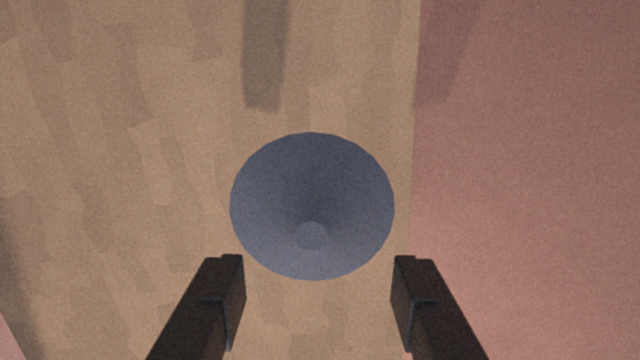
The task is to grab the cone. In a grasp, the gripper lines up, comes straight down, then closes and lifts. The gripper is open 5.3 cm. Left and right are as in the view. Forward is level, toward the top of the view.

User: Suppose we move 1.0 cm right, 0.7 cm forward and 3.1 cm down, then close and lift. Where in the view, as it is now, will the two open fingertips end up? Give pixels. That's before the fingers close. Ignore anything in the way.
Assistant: (282, 219) and (400, 220)

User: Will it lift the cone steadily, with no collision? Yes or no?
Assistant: No

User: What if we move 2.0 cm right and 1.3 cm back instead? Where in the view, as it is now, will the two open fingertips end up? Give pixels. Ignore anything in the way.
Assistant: (300, 306) and (441, 306)

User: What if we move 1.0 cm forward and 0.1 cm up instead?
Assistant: (242, 255) and (394, 256)

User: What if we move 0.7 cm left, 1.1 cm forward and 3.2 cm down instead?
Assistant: (243, 210) and (361, 211)

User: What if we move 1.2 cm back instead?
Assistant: (248, 303) and (389, 303)

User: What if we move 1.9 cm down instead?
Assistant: (255, 247) and (381, 248)

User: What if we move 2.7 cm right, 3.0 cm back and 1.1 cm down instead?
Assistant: (319, 317) and (441, 317)
